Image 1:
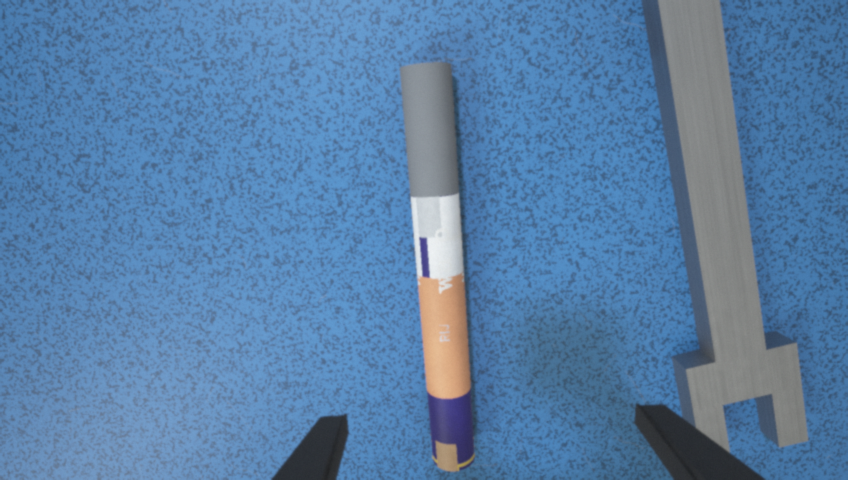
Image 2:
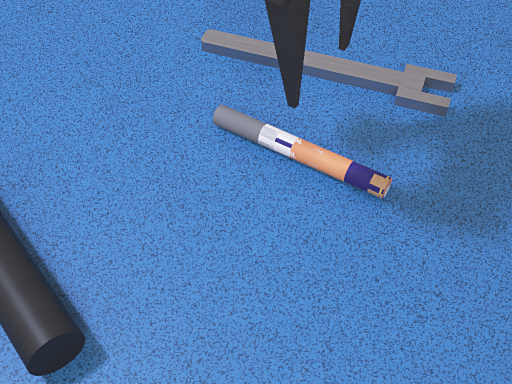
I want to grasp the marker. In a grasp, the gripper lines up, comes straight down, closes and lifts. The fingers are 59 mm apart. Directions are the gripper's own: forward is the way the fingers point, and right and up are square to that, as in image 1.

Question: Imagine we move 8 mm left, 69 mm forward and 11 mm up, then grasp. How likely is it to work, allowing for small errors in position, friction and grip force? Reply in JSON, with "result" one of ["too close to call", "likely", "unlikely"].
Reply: {"result": "likely"}
